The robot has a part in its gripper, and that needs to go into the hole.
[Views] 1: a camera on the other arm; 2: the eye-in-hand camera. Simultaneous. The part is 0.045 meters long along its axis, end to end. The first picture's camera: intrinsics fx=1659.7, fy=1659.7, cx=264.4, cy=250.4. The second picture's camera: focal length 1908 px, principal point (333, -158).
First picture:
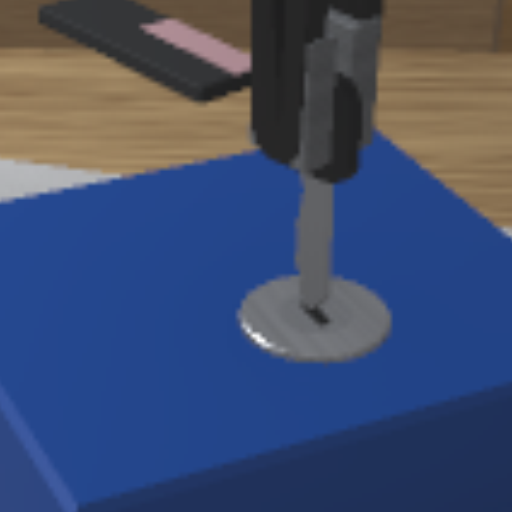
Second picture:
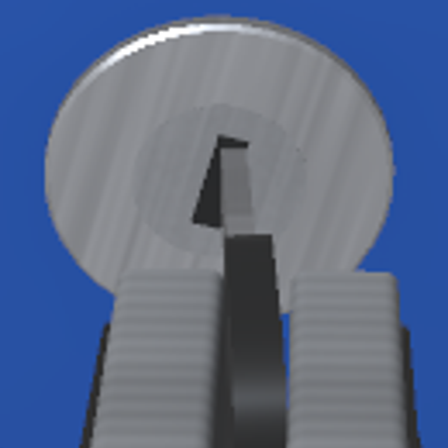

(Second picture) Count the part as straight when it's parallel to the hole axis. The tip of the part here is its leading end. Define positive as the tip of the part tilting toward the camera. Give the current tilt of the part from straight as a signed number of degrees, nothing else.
-5

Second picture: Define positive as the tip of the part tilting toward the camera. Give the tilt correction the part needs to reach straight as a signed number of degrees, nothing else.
5

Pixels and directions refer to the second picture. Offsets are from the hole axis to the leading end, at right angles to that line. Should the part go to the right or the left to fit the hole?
It should go to the left.

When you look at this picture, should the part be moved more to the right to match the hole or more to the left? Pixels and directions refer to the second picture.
left

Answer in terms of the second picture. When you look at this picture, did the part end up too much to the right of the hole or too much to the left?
right

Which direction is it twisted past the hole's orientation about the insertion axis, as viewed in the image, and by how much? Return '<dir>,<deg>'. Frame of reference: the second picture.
counterclockwise,16

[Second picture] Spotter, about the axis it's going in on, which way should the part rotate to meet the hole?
Clockwise

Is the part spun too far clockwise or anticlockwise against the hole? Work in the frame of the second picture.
anticlockwise

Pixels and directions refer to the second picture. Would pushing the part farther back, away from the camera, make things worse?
No

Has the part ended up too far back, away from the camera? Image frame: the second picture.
No

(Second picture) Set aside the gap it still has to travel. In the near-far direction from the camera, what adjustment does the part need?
Move it farther from the camera.

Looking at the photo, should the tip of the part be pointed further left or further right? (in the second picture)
It should be pointed further right.

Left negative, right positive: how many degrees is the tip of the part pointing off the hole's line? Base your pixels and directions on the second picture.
-2°

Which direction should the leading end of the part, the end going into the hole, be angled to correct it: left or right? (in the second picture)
right
